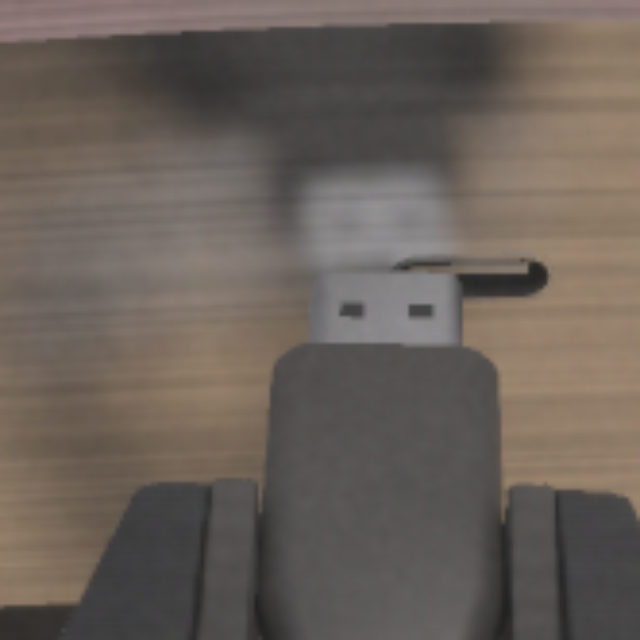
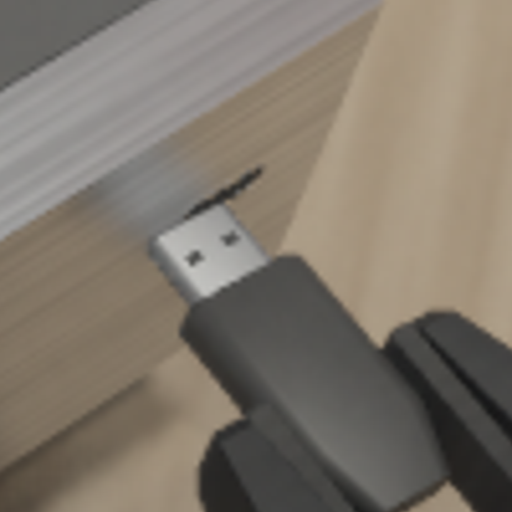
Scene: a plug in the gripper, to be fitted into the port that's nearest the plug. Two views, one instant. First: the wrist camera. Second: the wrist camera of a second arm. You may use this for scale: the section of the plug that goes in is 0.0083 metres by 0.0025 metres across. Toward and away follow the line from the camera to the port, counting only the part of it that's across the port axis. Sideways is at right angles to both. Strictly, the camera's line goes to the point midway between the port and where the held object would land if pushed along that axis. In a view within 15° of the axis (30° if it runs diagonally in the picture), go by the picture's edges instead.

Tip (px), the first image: (387, 285)
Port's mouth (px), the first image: (471, 279)
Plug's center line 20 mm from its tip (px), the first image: (381, 571)
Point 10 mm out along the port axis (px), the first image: (489, 409)
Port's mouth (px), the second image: (223, 195)
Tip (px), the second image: (184, 226)
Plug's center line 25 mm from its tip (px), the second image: (379, 466)
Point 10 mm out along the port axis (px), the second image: (306, 282)
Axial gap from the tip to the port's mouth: 0.5 mm
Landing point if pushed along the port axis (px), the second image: (180, 222)
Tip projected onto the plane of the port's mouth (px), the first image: (386, 279)
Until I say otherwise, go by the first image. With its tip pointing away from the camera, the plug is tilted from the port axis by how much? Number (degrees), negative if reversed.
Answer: 0
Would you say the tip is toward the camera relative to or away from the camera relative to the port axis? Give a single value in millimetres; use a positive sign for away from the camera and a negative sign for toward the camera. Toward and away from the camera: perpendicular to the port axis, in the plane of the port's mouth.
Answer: -0.7
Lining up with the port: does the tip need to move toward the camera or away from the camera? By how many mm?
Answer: Away, 0.7 mm
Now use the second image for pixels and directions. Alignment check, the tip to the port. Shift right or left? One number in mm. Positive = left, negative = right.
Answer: -4.0
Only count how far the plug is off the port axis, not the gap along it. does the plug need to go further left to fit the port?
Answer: no
